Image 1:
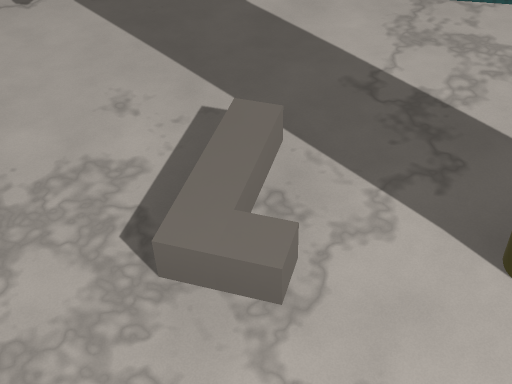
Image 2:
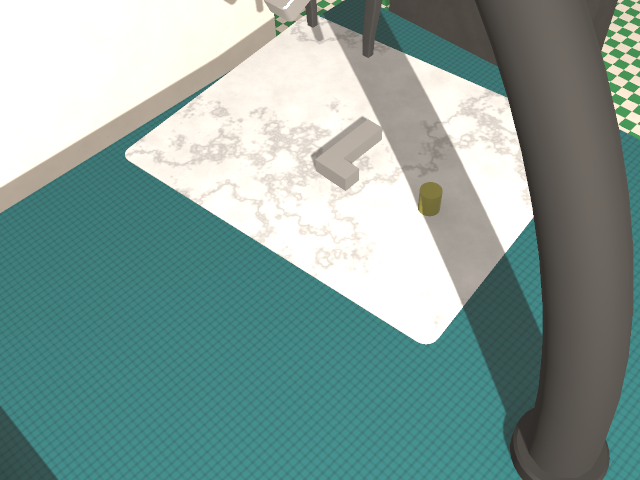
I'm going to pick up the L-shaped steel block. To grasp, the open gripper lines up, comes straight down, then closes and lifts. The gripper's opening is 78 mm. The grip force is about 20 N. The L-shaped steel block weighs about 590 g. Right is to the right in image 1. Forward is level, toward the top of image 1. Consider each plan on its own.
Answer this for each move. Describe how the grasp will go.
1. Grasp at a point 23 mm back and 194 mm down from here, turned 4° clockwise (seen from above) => A finger hits the L-shaped steel block on the way in.
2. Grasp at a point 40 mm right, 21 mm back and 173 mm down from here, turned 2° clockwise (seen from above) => A finger hits the L-shaped steel block on the way in.
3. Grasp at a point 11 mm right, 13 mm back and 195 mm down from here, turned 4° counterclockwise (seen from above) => A finger hits the table on the way in.
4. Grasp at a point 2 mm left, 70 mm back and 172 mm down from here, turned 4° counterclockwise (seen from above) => The fingers miss it, and close on air.
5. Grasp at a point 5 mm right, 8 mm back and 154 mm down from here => The fingers miss it, and close on air.
